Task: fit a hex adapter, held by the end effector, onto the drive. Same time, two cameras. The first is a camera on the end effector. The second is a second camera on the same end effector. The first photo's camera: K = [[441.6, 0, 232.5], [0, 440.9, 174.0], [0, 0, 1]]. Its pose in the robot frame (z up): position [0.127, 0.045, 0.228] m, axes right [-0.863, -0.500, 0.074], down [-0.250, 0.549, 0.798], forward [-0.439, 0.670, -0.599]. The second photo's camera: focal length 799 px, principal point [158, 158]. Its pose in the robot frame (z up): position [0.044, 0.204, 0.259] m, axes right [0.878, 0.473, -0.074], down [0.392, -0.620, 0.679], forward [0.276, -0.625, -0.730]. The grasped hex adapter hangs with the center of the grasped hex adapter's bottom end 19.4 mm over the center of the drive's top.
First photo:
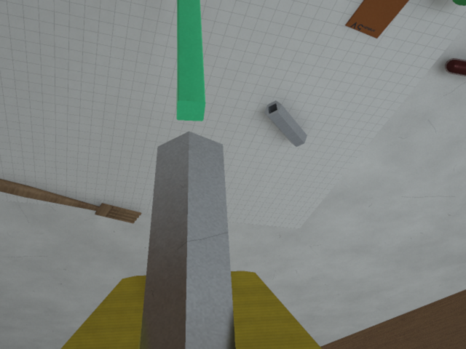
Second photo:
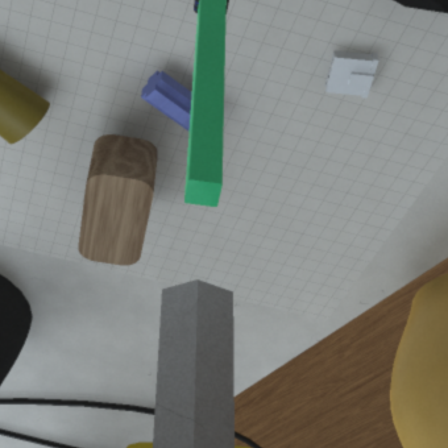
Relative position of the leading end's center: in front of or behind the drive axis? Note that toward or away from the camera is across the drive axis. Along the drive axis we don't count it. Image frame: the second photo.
Behind
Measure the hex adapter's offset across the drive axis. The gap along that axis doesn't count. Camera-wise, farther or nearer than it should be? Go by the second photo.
Farther
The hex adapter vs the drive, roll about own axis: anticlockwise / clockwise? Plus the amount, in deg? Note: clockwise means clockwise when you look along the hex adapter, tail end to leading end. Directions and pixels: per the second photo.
7 degrees anticlockwise
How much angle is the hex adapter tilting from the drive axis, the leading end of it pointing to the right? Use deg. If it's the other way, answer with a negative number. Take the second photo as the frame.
-1
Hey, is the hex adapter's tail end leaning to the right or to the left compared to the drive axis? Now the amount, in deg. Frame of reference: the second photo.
1 degree right
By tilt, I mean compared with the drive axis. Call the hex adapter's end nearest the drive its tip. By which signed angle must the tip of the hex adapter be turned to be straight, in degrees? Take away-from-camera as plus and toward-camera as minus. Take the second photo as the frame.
+7°
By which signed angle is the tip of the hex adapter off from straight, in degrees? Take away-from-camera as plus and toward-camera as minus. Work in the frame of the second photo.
-7°
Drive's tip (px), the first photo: [190, 111]
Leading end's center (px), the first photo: [191, 157]
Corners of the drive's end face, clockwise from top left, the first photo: [177, 100], [205, 101], [203, 121], [176, 120]
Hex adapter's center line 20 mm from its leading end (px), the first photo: [190, 243]
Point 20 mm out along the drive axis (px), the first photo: [192, 180]
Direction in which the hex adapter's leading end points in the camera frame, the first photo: [-0.06, -0.72, 0.69]
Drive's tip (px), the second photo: [203, 193]
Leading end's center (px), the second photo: [197, 299]
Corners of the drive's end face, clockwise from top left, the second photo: [188, 179], [222, 183], [217, 207], [184, 203]
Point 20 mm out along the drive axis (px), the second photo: [199, 278]
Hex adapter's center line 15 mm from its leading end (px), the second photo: [195, 380]
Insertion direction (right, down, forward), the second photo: [0.07, -0.68, 0.73]
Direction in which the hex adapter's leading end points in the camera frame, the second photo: [0.05, -0.76, 0.65]
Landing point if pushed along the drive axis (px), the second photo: [201, 218]
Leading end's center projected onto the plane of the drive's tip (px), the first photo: [189, 89]
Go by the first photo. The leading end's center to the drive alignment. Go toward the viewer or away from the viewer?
Away
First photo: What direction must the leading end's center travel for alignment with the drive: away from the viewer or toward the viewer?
Away
